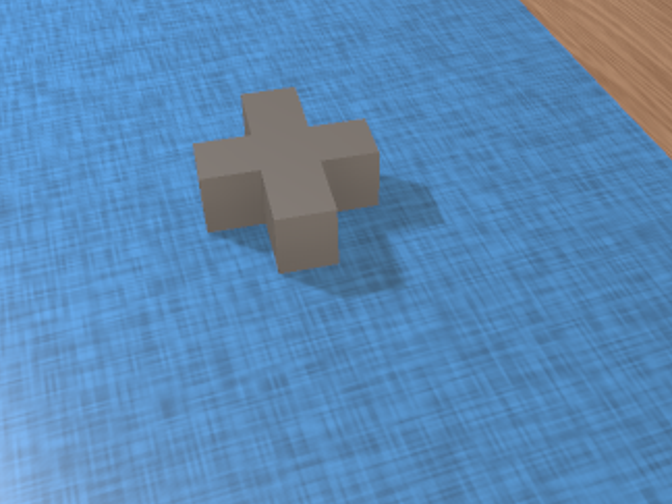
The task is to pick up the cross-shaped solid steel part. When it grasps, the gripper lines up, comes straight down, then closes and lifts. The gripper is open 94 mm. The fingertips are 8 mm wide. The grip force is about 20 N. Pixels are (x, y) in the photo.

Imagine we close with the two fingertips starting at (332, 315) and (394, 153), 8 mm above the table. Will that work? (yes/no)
no
